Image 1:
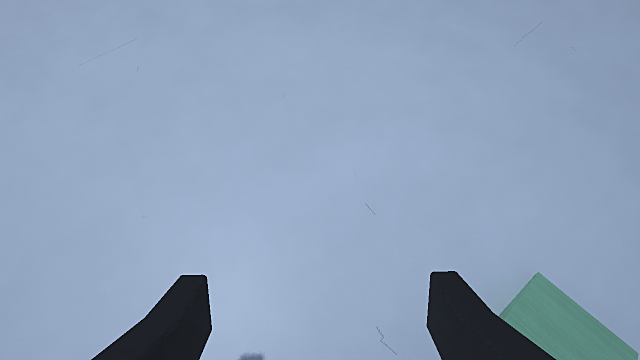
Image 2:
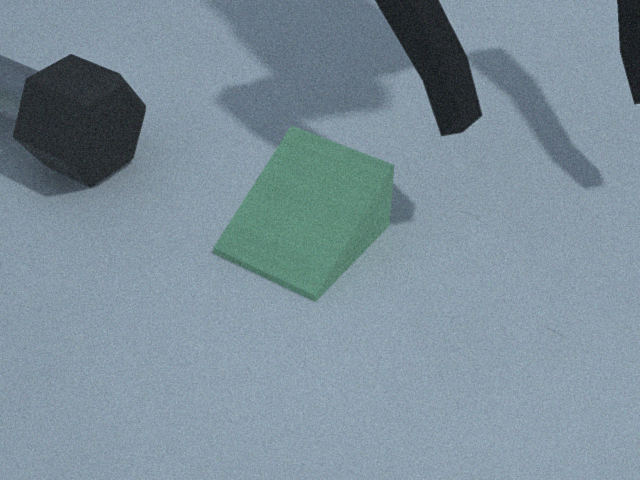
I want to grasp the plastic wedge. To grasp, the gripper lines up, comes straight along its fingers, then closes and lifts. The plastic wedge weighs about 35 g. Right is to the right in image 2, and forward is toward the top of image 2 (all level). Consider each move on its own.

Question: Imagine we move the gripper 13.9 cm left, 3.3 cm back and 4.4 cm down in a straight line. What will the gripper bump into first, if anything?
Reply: The plastic wedge

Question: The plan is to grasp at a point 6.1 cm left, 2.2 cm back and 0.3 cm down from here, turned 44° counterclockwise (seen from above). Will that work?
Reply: No

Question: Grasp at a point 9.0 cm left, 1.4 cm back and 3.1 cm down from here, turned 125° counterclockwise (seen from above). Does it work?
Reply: Yes

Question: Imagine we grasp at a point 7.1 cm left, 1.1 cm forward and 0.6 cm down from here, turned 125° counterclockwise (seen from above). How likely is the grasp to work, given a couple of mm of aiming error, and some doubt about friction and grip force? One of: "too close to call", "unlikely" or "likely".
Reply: unlikely

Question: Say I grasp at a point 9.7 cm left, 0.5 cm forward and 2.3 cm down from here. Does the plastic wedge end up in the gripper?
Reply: No

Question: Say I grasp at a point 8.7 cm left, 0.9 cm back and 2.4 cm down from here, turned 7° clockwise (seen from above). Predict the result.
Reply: It slips out of the fingers as they lift.

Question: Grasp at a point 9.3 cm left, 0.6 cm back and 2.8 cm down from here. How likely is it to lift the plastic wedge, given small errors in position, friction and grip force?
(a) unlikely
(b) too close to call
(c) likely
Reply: a

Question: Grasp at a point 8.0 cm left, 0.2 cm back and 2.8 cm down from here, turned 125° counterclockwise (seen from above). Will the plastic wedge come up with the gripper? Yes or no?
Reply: Yes
